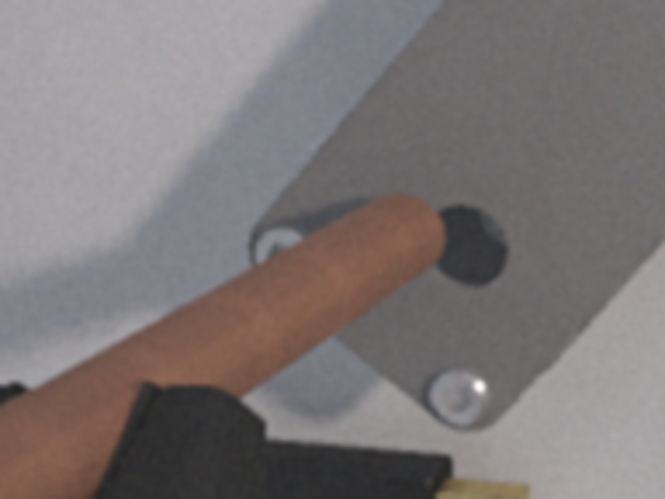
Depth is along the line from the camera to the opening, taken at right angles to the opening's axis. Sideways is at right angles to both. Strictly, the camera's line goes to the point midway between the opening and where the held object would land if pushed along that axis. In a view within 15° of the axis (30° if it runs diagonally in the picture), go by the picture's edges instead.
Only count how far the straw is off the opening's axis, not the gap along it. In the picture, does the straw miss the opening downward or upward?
It misses upward in the picture.

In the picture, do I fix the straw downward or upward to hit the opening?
Fix it downward in the picture.

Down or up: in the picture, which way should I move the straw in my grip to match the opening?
down

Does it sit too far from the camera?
Yes.

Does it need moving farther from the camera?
No.
